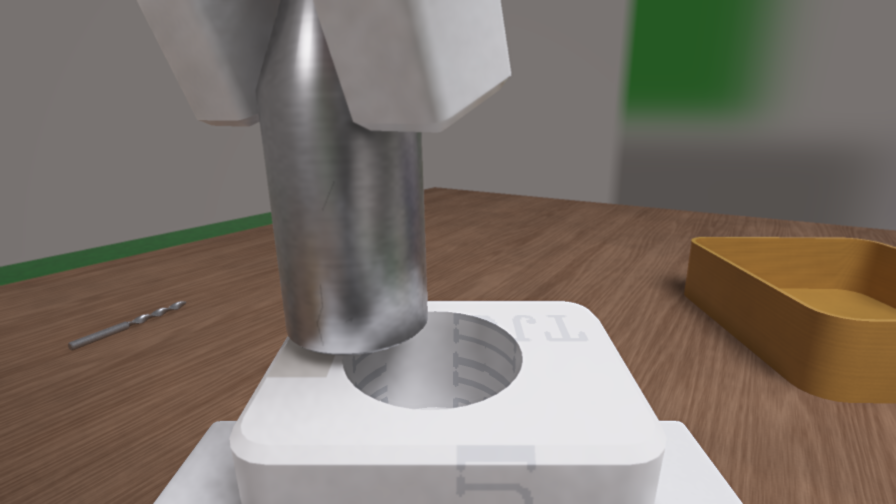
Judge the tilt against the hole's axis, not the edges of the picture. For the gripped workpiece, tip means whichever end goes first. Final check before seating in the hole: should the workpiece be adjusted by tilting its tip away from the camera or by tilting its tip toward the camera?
It should be adjusted by tilting its tip 3° away from the camera.

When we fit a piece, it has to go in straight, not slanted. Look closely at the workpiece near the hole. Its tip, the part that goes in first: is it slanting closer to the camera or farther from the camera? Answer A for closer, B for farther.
A

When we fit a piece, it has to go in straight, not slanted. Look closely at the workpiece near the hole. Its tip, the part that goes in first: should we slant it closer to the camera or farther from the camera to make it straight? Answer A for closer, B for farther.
B

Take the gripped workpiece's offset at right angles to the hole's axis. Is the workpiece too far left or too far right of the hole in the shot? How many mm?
Left, 10.4 mm

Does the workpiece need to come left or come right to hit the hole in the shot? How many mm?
Right, 10.4 mm

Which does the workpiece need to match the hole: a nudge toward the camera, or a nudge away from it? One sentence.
It needs a nudge toward the camera.
